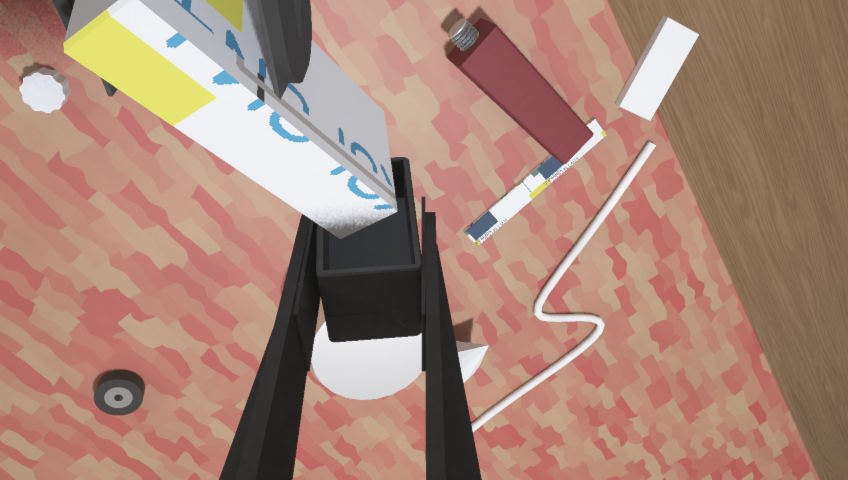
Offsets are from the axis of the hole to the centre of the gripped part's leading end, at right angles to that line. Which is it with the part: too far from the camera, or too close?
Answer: Too far from the camera, 4.8 mm.
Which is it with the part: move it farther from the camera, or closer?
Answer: Move it closer to the camera, 4.8 mm.
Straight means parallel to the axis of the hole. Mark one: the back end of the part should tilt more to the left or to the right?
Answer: right
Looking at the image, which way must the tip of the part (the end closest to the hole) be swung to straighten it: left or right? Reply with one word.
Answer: left
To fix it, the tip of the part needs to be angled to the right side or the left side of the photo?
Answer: It needs to be angled to the left side.
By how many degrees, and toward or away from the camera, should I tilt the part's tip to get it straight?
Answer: 9 degrees, toward the camera.
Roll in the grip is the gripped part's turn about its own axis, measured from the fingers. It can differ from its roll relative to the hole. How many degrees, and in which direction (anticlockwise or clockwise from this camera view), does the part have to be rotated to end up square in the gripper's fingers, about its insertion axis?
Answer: 13°, clockwise
